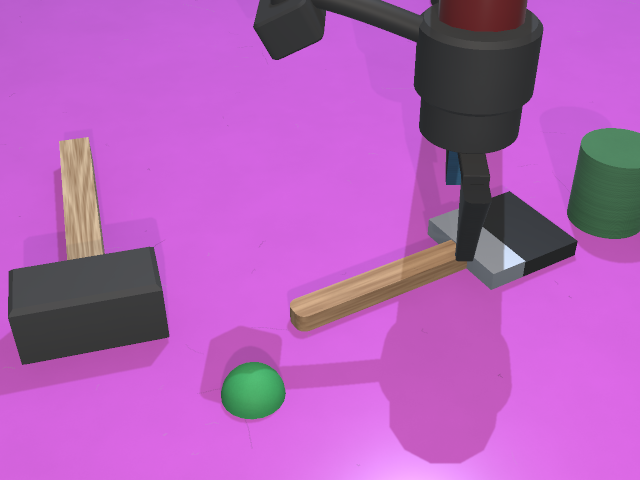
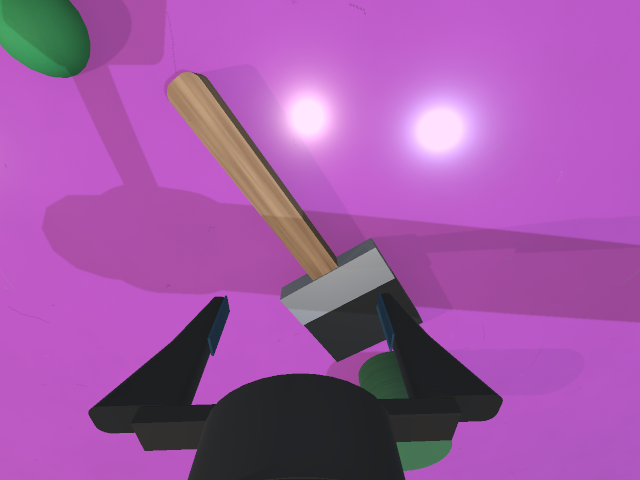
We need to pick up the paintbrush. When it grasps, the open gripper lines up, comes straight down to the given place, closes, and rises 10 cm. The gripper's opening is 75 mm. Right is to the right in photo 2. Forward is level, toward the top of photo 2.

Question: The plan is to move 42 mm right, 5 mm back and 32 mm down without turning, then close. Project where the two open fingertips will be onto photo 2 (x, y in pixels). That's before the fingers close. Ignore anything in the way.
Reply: (311, 274) and (432, 271)

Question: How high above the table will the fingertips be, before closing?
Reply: 12 mm

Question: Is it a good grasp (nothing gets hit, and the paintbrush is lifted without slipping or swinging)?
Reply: No

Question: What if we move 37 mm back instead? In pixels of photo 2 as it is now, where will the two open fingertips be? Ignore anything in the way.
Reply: (238, 354) and (371, 351)

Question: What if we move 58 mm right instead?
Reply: (343, 300) and (488, 298)

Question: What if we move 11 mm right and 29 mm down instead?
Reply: (259, 271) and (385, 269)

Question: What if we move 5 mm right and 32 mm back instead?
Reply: (246, 348) and (381, 345)

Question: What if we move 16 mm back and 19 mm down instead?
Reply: (240, 304) and (367, 301)

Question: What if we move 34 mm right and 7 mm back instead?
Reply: (296, 313) and (440, 310)

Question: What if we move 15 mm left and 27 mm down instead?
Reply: (213, 273) and (342, 271)
